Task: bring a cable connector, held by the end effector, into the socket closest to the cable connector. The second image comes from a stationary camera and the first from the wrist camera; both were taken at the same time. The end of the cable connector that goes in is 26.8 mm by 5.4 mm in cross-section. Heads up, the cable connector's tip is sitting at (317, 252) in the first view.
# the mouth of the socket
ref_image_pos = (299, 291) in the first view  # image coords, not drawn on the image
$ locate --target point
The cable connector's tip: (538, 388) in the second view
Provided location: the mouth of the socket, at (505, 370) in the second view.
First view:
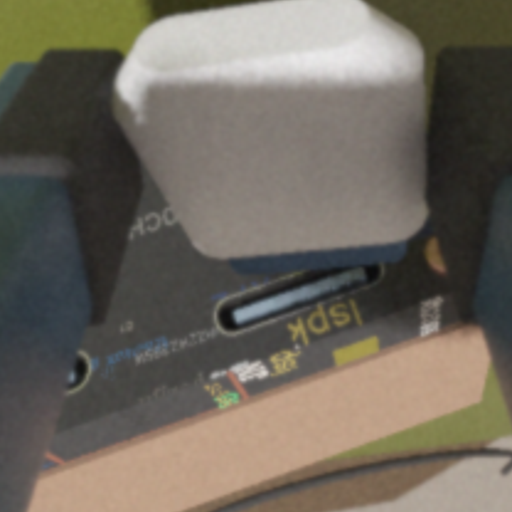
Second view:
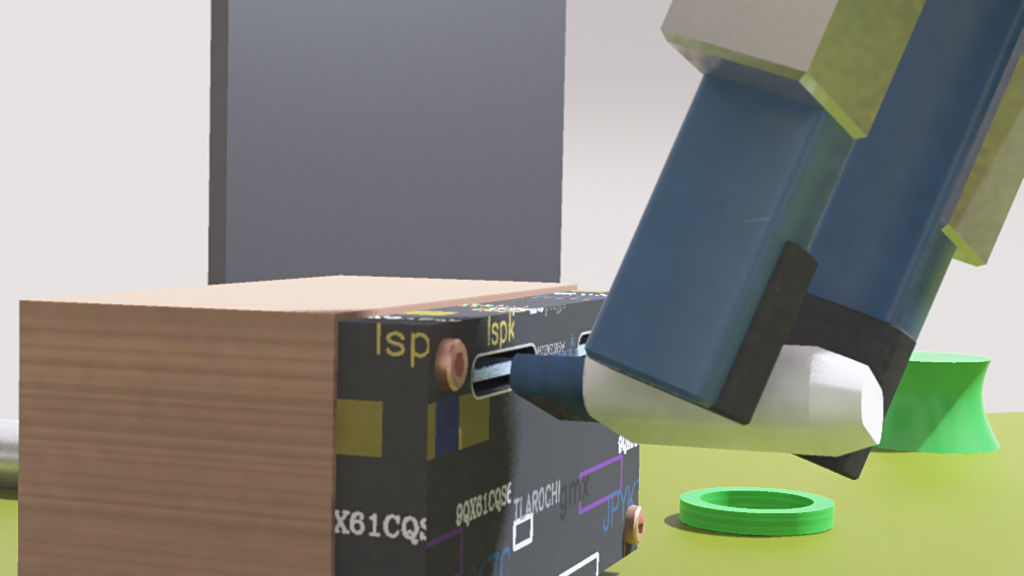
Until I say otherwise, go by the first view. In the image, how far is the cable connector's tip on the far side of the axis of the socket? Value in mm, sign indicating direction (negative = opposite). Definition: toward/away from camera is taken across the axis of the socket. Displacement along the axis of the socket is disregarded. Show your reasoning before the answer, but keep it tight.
The first view: tip at (317, 252), socket at (299, 291)
The second view: tip at (538, 388), socket at (505, 370)
Let g be the gap along the axis, d the offset away from the first view's camera, and s the offset to the right in the first view
s ≈ 4.4 mm
In the first view it looks 4.5 mm out along the axis: 0.43 g + 0.9 d - 0.04 s = 4.5
In the second view it looks 4.7 mm out along the axis: 0.94 g + 0.02 d - 0.34 s = 4.7
Solving: g = 6.5 mm, d = 2.1 mm
Answer: 2.1
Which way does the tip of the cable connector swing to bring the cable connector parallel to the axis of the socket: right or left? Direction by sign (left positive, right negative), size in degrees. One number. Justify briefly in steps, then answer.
Tip at (317, 252)
30 mm back along its center line: (280, 135)
If it were straight, that would be at (285, 133)
The difference has a component of 5.6 px left
At about 8.56 px/mm, that's 5.6 / 8.56 = 0.7 mm
Its rear end leans asin(0.7 / 30) = 1° that way, so its tip points right
Answer: 1
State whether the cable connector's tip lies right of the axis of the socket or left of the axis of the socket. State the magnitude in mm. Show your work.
Tip at (317, 252), socket at (299, 291)
Gap along the axis ≈ 6.6 mm
Pushed straight in, it lands at (322, 272)
Its miss has a component of 27.5 px right
Scale that way ≈ 6.33 px/mm
Offset = 27.5 / 6.33 = 4.3 mm
Answer: right, 4.3 mm
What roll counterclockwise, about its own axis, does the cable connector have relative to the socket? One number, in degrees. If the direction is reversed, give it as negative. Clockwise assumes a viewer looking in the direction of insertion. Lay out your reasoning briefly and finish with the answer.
Across its tip, its midline runs from (231, 260) to (405, 244)
Matched to the socket, that would run from (234, 282) to (399, 223)
So it's rolled about 16° clockwise
Answer: -16
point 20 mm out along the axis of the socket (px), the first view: (277, 228)
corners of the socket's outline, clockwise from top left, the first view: (213, 303), (372, 248), (386, 279), (221, 337)
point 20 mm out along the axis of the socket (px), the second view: (638, 377)
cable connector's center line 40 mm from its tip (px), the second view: (821, 403)
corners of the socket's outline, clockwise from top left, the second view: (472, 357), (536, 344), (535, 381), (471, 398)
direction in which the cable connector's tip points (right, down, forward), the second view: [-0.95, -0.03, 0.32]
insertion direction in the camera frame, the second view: [-0.94, -0.03, 0.34]
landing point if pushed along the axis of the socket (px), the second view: (494, 385)
